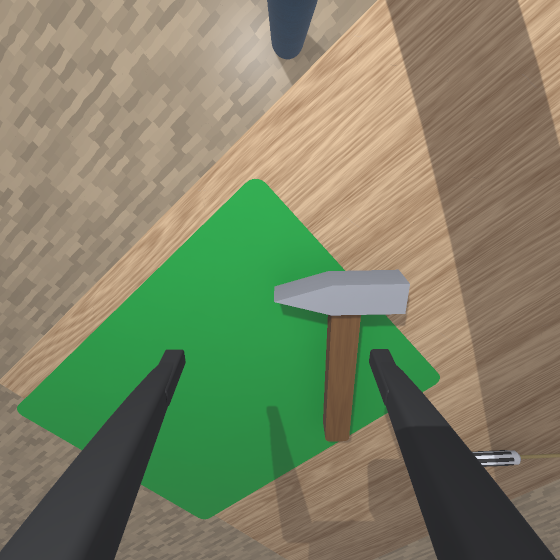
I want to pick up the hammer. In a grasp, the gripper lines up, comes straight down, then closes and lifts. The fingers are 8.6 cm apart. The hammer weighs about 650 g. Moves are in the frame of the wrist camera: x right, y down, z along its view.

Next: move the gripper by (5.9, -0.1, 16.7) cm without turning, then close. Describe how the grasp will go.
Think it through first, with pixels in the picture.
Open fingertips: (295, 316) and (384, 316)
Their height above the table: 0.2 cm
Way in: clear.
The fingers overlap it by 2.0 cm from their tips.
Width at the pads: 2.6 cm
Once gripped, the pads press on it head-on.
Weight: about 650 g
Center of mass: (349, 300), 2.4 cm horizontally from the middle of where it's gripped
The pads can hold that.
Answer: It's held firmly, and lifts cleanly.
